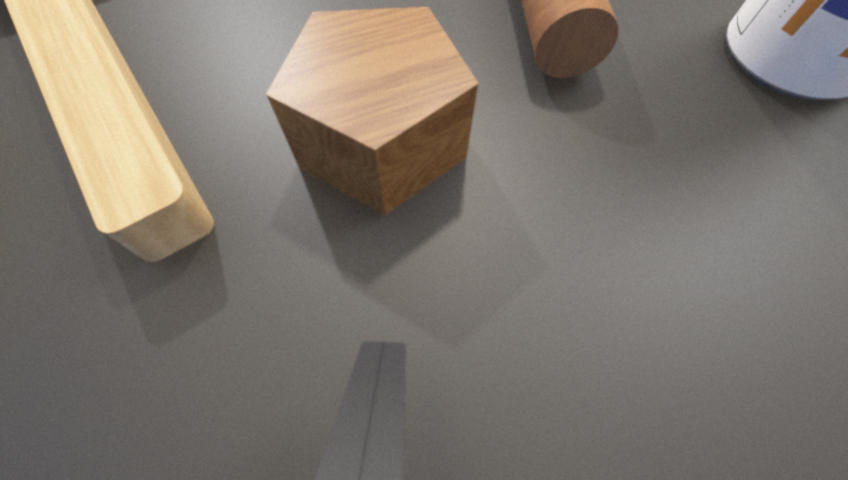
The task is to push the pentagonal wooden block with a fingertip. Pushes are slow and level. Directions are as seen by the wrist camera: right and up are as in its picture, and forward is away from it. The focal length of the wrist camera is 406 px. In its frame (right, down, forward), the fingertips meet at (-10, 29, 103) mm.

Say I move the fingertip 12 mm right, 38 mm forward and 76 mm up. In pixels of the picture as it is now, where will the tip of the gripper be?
(431, 106)

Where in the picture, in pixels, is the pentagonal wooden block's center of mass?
(378, 107)

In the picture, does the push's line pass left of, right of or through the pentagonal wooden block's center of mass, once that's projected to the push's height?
Right of it

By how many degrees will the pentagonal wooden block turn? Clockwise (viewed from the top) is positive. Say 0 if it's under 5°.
-17
